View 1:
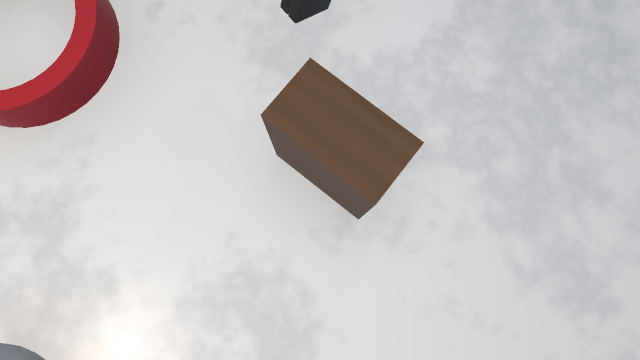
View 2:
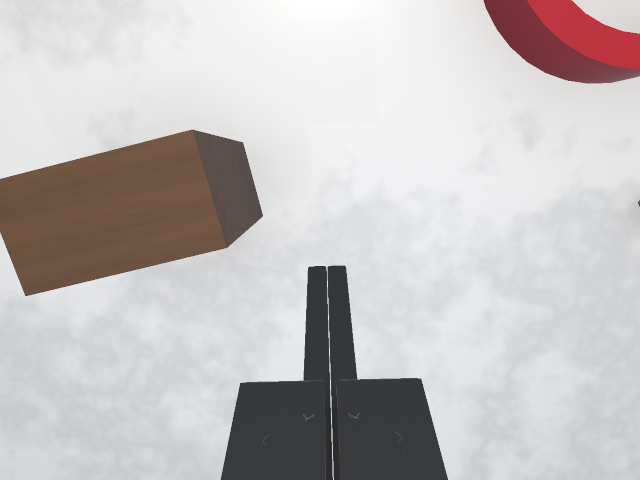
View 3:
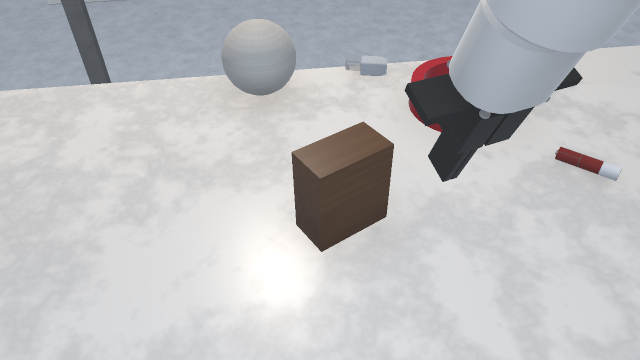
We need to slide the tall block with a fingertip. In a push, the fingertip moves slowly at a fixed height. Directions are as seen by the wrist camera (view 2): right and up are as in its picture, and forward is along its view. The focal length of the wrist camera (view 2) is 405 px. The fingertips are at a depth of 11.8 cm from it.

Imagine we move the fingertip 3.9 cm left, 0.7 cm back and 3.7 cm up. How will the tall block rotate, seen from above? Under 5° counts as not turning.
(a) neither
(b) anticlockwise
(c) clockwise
b
